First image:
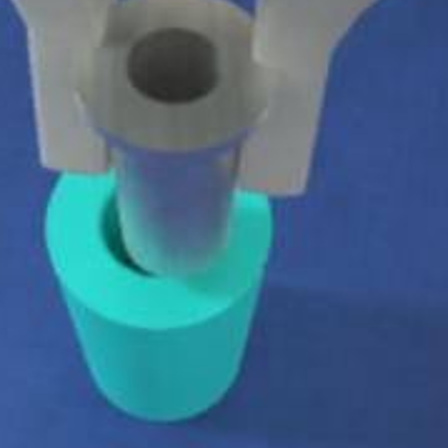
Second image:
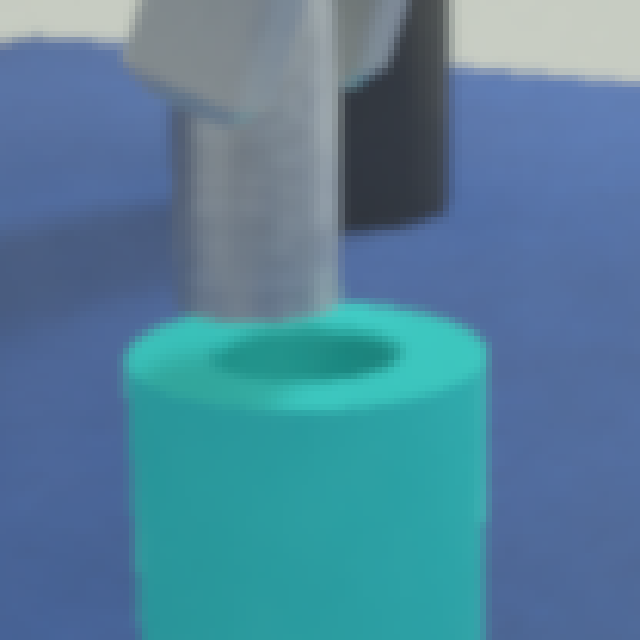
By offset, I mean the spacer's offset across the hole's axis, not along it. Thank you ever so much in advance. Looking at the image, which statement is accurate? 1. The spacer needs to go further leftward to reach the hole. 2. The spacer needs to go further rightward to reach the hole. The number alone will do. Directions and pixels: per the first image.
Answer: 1
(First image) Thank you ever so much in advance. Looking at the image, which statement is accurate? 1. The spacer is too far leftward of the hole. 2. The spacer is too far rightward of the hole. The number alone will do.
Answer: 2
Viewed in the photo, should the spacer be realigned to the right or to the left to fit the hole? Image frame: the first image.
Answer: Left
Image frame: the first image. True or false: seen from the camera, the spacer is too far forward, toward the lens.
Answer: True
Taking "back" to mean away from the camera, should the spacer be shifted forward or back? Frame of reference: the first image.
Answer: back
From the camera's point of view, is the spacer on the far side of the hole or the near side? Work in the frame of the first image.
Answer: The near side
